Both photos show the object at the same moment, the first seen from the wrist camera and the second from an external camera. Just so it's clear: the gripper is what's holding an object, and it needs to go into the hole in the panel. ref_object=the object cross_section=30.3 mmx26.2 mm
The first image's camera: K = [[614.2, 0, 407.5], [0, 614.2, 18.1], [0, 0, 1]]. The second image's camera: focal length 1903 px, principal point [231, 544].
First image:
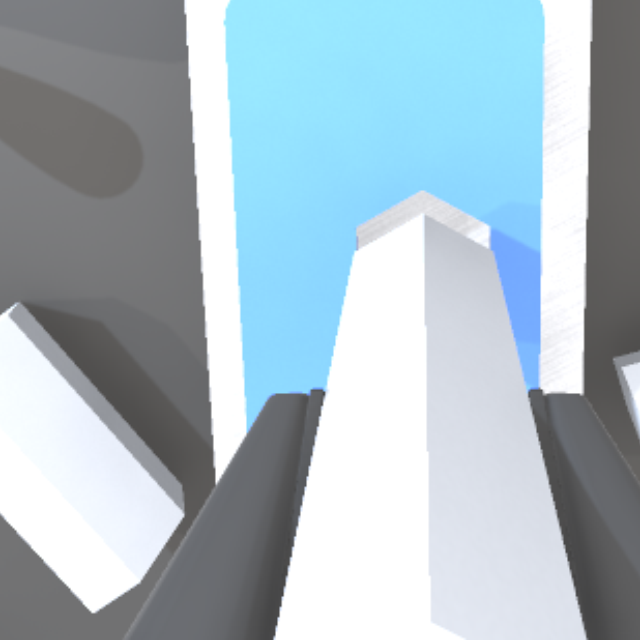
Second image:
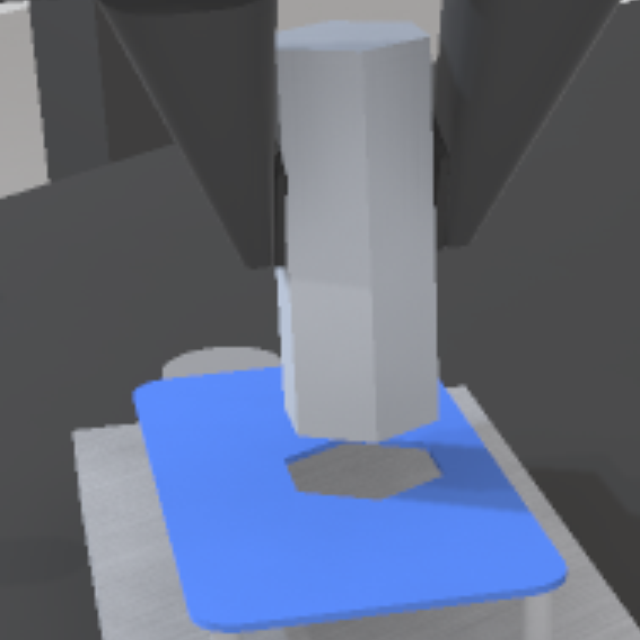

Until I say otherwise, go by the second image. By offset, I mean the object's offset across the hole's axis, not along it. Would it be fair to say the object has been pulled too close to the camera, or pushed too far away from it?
pushed
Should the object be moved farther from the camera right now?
No
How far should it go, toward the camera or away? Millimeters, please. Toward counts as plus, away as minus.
+0.7 mm
